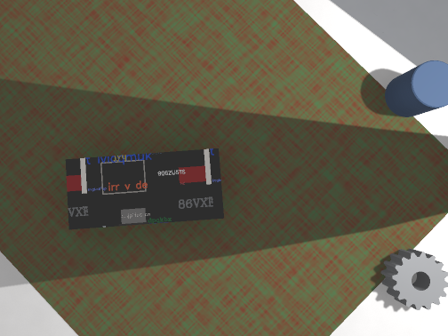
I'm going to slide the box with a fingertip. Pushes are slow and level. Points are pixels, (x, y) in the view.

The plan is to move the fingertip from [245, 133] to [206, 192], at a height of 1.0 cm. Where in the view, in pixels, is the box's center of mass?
[146, 188]

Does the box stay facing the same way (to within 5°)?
No.
